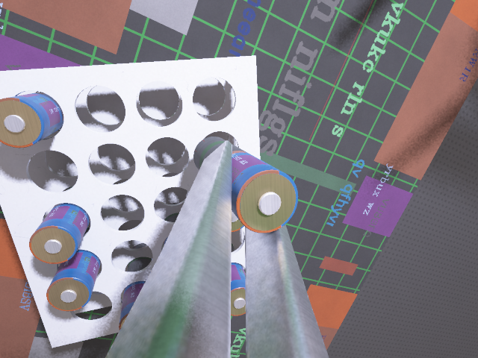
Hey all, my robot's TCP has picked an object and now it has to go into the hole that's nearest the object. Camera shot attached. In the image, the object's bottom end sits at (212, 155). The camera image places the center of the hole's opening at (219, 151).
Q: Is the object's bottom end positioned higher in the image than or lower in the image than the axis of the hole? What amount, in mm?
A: 2 mm higher
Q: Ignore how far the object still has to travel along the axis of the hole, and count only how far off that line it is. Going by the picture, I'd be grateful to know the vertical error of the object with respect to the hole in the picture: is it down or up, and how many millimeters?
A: Up, 2 mm
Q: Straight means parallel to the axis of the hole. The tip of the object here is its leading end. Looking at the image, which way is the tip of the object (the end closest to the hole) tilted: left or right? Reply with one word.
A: left
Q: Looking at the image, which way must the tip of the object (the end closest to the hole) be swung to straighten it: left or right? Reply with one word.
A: right
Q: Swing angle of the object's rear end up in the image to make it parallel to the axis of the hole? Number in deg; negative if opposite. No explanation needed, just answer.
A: -2.9
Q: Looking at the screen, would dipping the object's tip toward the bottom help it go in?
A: No
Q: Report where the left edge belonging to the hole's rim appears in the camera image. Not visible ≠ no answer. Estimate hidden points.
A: (198, 153)
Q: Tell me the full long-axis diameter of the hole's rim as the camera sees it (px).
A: 41
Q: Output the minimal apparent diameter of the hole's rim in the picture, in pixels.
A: 39
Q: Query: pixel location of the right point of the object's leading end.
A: (231, 154)
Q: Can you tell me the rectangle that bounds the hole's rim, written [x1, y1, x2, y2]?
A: [198, 131, 239, 171]
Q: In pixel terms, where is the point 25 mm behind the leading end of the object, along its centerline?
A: (227, 168)
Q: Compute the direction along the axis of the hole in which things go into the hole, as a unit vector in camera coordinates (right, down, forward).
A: [-0.24, -0.32, 0.92]
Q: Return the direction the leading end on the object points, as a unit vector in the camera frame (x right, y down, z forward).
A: [-0.31, -0.26, 0.91]
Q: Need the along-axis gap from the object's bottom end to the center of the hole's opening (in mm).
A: 13
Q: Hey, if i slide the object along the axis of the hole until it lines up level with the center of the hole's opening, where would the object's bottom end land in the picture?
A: (208, 149)
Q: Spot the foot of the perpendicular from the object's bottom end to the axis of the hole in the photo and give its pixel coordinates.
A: (224, 158)
